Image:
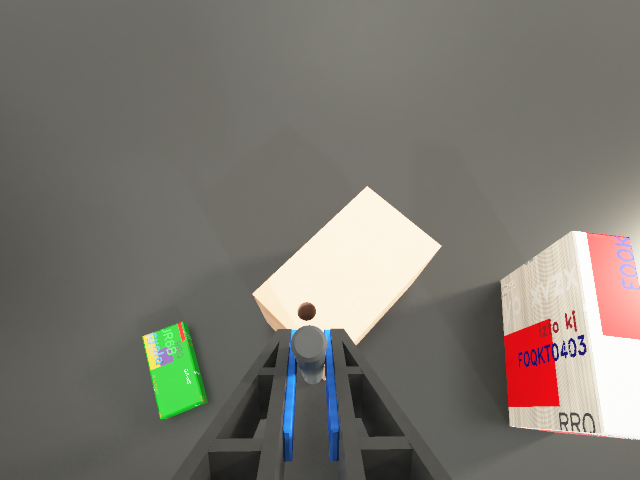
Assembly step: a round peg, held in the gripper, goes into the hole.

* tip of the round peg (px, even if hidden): x=312, y=373
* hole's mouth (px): x=306, y=311
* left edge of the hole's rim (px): x=297, y=311
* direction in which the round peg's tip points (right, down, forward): [-0.01, 0.39, 0.92]
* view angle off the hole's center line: 13 degrees
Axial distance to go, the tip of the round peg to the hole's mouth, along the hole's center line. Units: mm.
Unclear from nearly end-on: about 0 to 13 mm. A side view would help.
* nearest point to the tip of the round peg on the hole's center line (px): x=306, y=309
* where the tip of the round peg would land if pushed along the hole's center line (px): x=312, y=374
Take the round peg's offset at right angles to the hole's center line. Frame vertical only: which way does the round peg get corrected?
Toward the top
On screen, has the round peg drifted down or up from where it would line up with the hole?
Down
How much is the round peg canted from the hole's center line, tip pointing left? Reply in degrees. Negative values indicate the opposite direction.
-1
